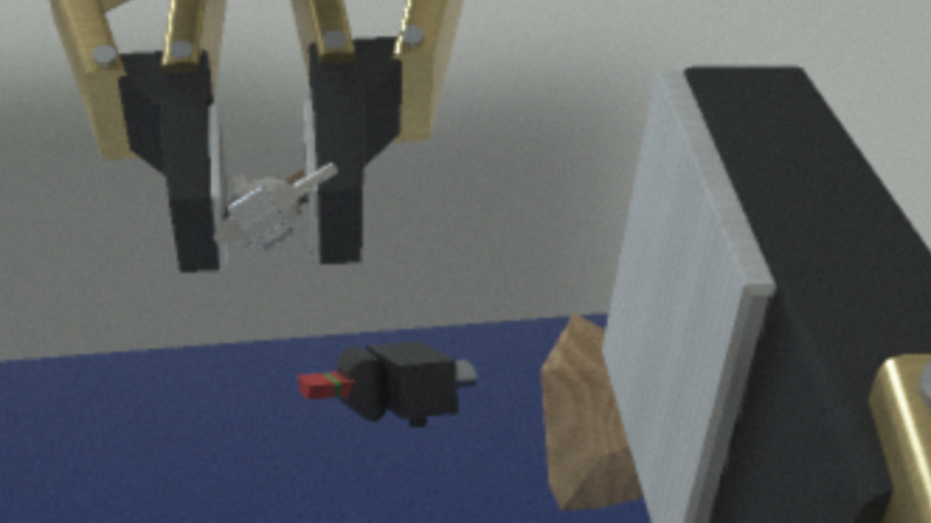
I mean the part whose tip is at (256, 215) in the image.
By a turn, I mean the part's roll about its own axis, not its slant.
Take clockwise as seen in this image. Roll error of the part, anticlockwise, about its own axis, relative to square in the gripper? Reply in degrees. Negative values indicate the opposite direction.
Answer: 28

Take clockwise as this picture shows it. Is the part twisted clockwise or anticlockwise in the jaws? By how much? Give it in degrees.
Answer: 28 degrees anticlockwise

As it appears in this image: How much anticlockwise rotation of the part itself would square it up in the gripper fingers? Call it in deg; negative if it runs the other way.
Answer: -28
